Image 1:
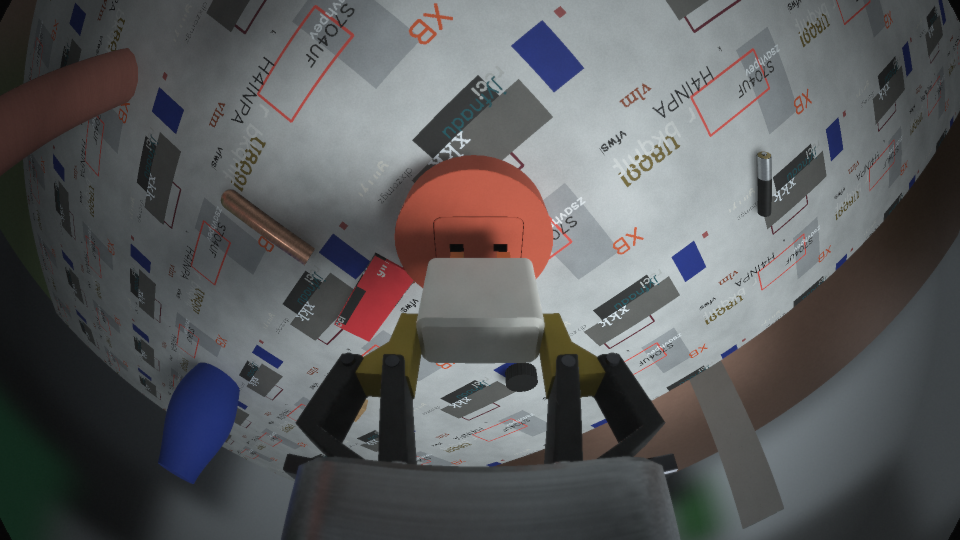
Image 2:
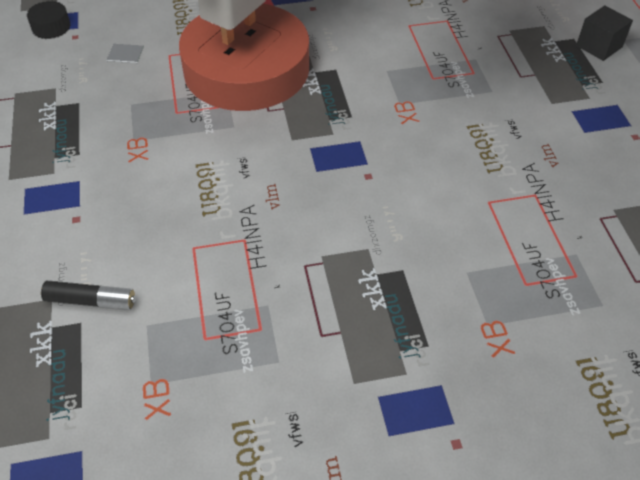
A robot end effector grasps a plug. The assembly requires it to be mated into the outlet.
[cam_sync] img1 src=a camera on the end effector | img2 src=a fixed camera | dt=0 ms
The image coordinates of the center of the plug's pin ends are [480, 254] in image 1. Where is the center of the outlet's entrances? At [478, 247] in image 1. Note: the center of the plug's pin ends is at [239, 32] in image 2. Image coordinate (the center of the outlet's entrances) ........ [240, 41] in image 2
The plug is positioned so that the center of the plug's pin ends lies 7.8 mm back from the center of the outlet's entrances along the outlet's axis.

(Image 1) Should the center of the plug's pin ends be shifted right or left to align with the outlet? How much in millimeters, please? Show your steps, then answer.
Leading end at [480, 254], outlet at [478, 247]
Gap along the axis ≈ 7.8 mm
Pushed straight in, it lands at [480, 246]
Its miss has a component of 1.7 px right
Scale that way ≈ 1.99 px/mm
Offset = 1.7 / 1.99 = 0.9 mm
Final answer: left, 0.9 mm

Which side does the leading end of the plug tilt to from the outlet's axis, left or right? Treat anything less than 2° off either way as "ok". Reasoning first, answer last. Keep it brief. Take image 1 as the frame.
Leading end at [480, 254]
50 mm back along its center line: [480, 332]
If it were straight, that would be at [480, 332]
The difference has a component of 0.0 px left
At about 2.72 px/mm, that's 0.0 / 2.72 = 0.0 mm
Its back end leans asin(0.0 / 50) = 0° that way
Final answer: ok

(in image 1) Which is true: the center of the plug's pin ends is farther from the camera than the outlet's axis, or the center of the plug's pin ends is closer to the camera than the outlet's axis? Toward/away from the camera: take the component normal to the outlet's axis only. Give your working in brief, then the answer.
Image 1: leading end at [480, 254], outlet at [478, 247]
Image 2: leading end at [239, 32], outlet at [240, 41]
Let g be the gap along the axis, d the offset away from image 1's camera, and s the offset to the right in image 1
s ≈ 0.9 mm
In image 1 it looks 3.5 mm out along the axis: 0.55 g + 0.84 d = 3.5
In image 2 it looks 5.5 mm out along the axis: 0.8 g + 0.39 d - 0.46 s = 5.5
Solving: g = 7.9 mm, d = -1.0 mm
Final answer: closer
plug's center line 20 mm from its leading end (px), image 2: [236, 4]
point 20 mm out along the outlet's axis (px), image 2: [237, 14]
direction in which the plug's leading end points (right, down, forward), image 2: [0.00, 0.62, 0.79]
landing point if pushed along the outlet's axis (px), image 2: [240, 43]

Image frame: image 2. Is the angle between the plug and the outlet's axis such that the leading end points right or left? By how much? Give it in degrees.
0°

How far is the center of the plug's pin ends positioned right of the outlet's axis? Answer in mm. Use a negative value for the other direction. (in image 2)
0.2
